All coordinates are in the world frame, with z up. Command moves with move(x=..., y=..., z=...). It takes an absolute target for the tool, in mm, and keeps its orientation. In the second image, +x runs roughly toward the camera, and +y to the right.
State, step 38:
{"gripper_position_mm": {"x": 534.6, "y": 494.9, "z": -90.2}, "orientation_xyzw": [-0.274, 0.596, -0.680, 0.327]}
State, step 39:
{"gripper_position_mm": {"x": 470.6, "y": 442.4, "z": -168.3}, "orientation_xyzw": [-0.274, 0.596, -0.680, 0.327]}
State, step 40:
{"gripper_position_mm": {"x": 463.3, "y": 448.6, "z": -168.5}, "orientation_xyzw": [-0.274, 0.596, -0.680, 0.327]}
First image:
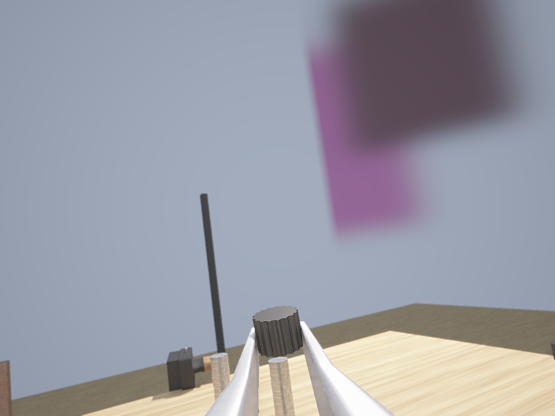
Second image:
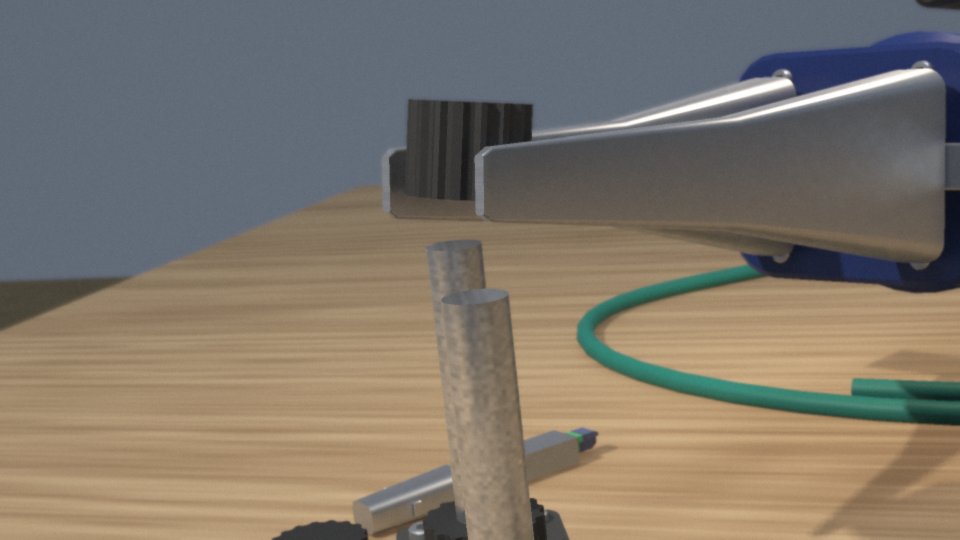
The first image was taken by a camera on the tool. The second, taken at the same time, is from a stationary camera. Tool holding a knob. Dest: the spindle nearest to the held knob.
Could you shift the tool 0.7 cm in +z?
move(x=463.3, y=448.6, z=-161.5)
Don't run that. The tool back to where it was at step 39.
move(x=470.6, y=442.4, z=-168.3)
